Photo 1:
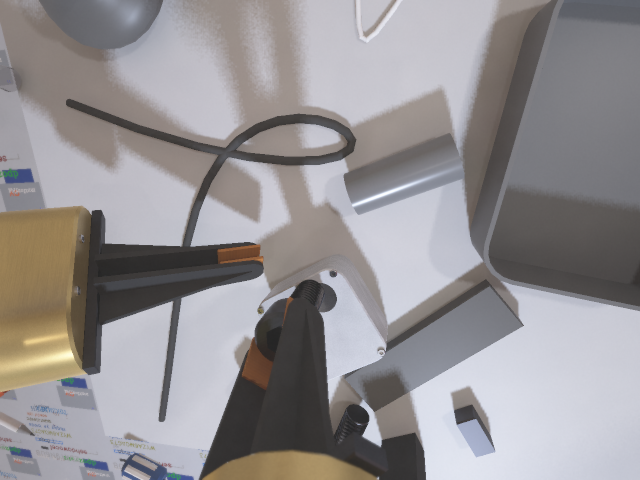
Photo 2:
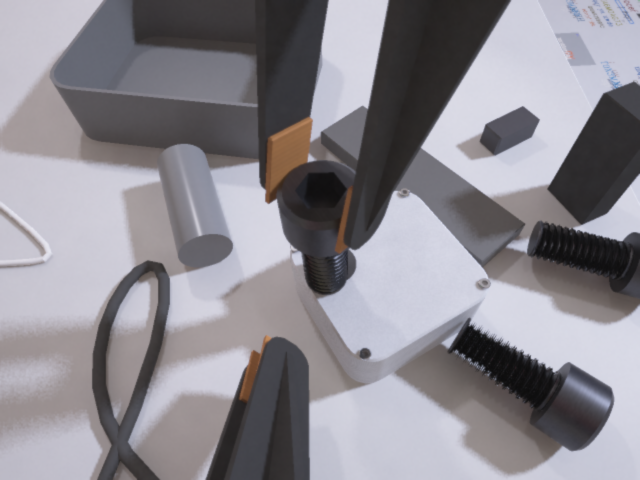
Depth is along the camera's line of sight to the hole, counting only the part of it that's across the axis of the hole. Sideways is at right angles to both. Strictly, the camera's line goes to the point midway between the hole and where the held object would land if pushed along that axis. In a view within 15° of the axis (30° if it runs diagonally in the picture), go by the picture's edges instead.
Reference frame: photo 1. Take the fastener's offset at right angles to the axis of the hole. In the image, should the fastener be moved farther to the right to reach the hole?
Yes
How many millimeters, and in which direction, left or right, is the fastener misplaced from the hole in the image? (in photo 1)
7.7 mm, left
